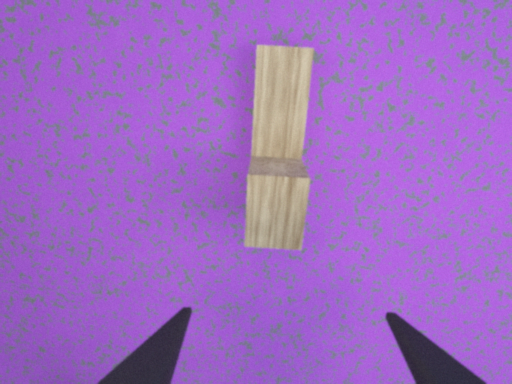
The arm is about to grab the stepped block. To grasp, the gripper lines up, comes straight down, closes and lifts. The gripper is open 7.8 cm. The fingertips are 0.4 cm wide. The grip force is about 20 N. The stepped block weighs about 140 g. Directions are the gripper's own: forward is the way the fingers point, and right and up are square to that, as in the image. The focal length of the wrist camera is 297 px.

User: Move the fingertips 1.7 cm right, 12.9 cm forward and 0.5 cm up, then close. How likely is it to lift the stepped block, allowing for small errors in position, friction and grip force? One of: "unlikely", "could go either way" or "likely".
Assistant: could go either way
